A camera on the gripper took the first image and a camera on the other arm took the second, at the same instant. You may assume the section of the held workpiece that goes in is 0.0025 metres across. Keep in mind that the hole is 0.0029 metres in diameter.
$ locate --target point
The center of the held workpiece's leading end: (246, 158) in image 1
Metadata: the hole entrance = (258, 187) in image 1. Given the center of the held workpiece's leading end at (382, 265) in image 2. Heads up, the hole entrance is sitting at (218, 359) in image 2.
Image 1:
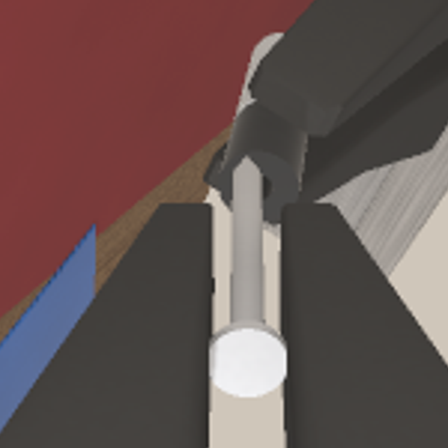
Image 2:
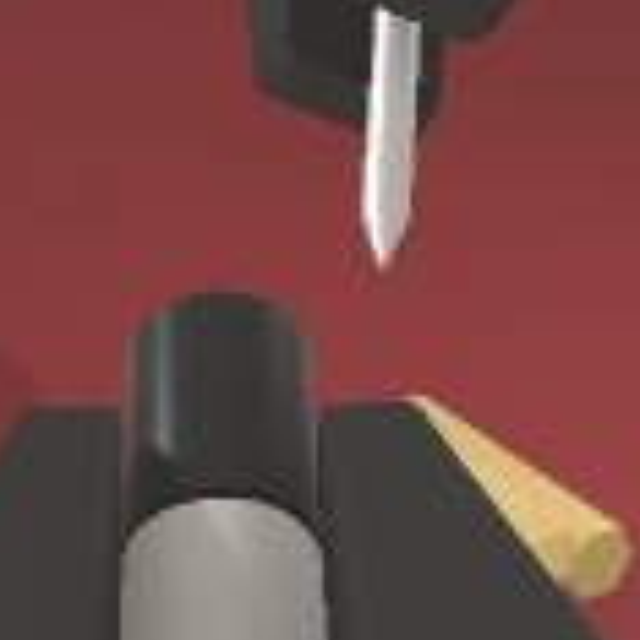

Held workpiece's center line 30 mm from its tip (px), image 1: (247, 341)
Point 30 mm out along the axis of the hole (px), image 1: (219, 369)
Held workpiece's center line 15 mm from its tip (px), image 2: (394, 71)
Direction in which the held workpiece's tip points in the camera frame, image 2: [-0.09, 0.77, -0.63]
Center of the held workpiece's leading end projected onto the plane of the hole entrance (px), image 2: (396, 415)
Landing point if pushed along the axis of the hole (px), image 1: (259, 106)
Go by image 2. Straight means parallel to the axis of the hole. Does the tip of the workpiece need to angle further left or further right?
Further right
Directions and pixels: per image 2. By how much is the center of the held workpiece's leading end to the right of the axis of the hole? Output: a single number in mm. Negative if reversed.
+8.0
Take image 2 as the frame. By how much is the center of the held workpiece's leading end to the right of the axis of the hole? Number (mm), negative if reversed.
+8.0
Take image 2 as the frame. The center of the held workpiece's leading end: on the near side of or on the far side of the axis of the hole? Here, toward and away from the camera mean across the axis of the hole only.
Far side
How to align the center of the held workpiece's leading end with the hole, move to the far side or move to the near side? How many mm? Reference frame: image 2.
Near side, 4.2 mm
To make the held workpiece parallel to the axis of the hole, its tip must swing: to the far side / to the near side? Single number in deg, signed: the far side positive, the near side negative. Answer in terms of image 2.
-4
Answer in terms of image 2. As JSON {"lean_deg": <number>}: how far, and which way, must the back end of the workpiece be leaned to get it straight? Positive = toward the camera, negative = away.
{"lean_deg": -4}
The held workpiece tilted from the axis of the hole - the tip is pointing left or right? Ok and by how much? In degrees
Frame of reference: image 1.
Left, 6°
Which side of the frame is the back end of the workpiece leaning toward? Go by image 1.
Right
